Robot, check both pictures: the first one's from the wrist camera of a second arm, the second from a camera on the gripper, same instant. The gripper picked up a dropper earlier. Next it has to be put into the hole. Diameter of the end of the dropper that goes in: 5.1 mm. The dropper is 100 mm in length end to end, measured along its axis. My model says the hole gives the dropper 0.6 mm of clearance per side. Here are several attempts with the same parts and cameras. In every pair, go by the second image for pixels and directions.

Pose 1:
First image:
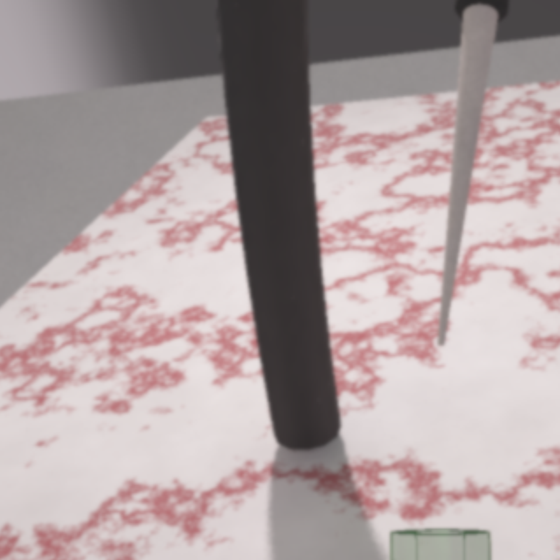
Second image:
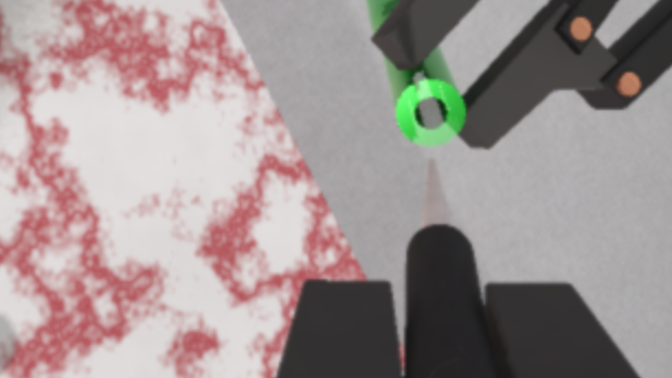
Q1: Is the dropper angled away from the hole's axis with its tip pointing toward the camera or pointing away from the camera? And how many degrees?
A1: 7.6° away
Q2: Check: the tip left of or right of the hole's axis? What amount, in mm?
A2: 2.2 mm left
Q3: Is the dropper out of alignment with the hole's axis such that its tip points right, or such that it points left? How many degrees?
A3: 2.2° right
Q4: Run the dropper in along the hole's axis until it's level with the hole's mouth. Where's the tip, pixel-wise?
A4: [419, 116]

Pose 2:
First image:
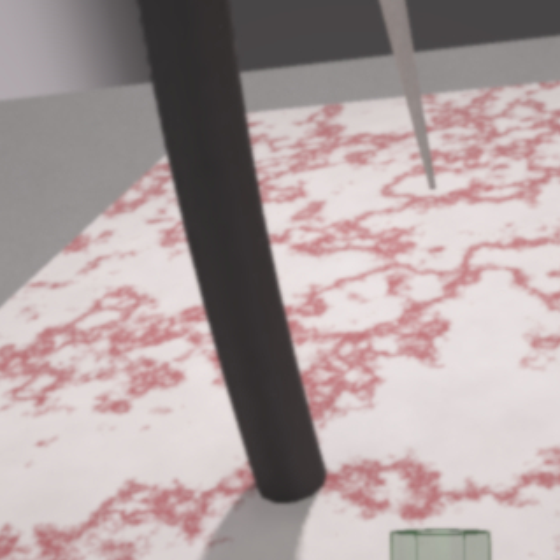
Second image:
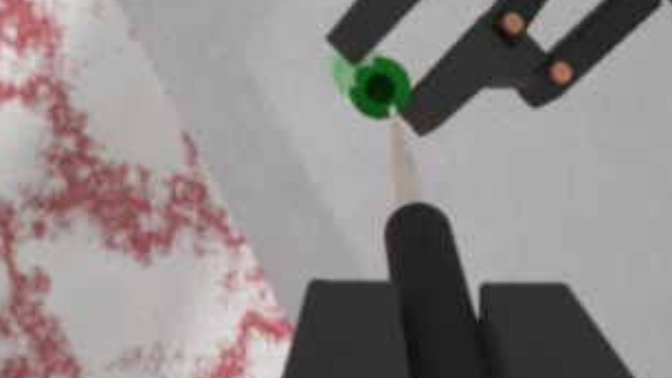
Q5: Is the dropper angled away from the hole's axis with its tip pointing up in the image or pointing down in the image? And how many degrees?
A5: 12.5° up
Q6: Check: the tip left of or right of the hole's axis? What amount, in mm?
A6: 1.1 mm left
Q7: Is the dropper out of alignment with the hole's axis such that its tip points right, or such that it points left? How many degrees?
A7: 0.8° right
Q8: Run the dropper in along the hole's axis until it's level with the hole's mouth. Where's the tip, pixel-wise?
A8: [374, 92]

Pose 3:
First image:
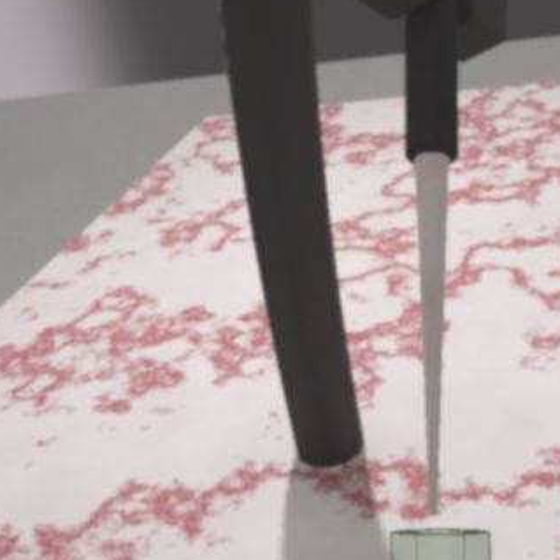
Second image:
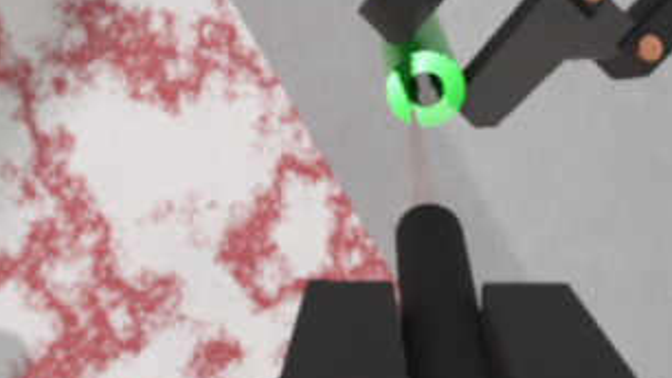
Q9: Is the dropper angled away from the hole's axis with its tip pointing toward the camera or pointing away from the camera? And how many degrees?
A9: 0.5° away
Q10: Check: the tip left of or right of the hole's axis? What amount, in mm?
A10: 2.9 mm left
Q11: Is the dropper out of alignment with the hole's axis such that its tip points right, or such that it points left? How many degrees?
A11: 1.2° right
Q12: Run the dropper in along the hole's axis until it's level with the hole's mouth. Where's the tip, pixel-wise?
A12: [411, 106]

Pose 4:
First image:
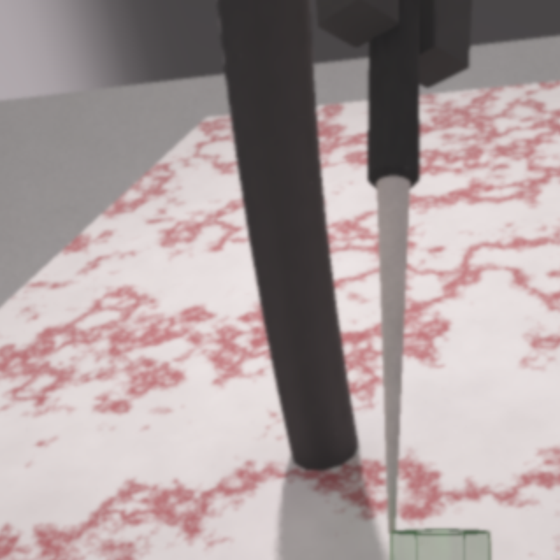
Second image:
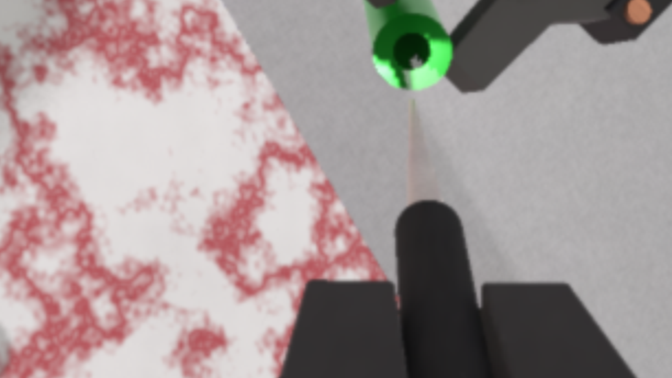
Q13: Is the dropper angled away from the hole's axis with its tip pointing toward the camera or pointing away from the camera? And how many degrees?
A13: 0.3° toward
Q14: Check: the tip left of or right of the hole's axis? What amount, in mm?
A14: 2.3 mm left
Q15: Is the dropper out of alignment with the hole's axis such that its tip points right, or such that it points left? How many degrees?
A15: 2.3° right
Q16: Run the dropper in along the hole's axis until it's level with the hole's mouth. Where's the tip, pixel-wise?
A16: [411, 100]
